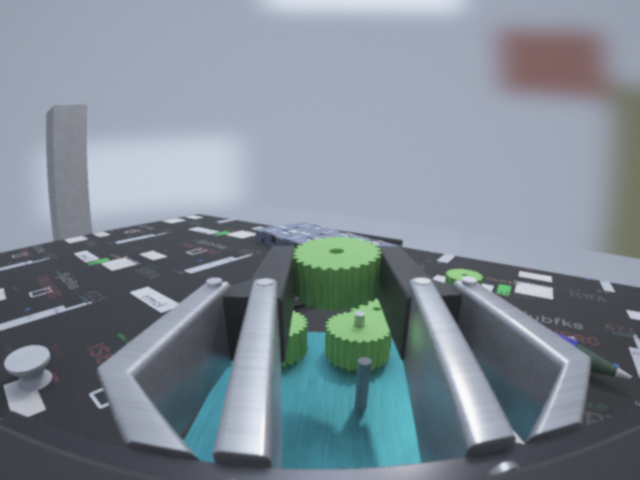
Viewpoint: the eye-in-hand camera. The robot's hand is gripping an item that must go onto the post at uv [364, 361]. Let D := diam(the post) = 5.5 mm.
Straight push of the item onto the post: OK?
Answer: No. Swing the item's top 2 deg to the right and 7 deg away from the viewer, pivoting on its lower end. Move the item 1.27 cm to the right and 1.61 cm toward the viewer. Then push it straight on.
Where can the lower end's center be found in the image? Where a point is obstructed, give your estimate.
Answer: (337, 289)
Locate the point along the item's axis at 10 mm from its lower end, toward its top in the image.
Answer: (337, 267)
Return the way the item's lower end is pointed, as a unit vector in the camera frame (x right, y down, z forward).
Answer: [0.04, 0.94, 0.34]
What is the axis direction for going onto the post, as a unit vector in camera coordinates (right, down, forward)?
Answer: [-0.01, 0.97, 0.23]
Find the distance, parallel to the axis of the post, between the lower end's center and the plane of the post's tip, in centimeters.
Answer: 2.42 cm
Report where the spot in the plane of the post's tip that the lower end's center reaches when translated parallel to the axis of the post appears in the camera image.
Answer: (335, 340)
